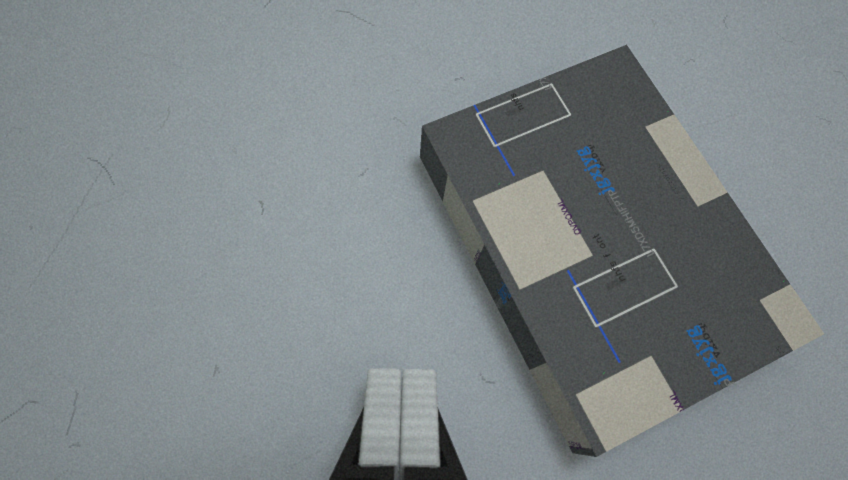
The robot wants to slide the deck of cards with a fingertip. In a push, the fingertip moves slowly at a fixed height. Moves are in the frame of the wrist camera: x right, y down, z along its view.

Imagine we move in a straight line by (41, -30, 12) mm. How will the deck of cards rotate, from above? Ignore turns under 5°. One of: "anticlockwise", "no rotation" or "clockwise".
no rotation
